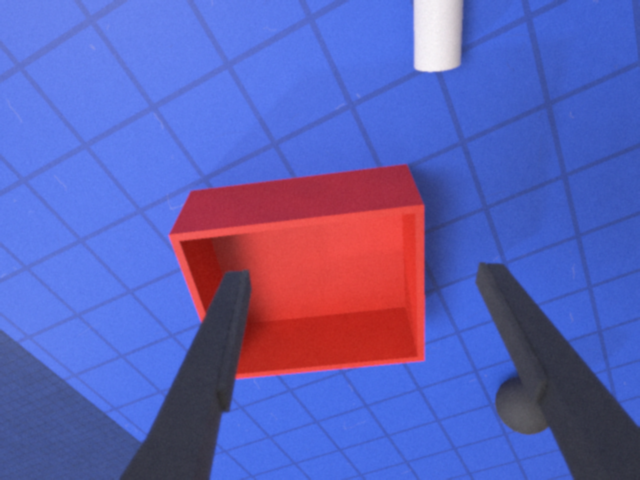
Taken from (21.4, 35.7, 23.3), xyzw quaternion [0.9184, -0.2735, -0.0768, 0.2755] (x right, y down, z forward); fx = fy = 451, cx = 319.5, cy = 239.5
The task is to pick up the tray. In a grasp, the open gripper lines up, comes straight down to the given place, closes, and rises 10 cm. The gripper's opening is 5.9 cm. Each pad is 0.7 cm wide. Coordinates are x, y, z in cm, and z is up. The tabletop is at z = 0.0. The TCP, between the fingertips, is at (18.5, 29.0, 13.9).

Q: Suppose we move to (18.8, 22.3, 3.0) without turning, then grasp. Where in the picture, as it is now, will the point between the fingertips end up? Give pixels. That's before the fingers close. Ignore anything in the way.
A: (413, 229)

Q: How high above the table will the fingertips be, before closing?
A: 3.0 cm

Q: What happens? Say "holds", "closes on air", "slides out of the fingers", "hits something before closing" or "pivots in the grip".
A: holds

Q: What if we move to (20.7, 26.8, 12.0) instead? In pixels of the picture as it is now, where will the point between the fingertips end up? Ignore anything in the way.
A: (453, 250)

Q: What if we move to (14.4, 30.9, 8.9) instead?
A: (227, 202)

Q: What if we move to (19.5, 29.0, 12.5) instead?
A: (389, 228)

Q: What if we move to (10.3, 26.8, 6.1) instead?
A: (224, 279)
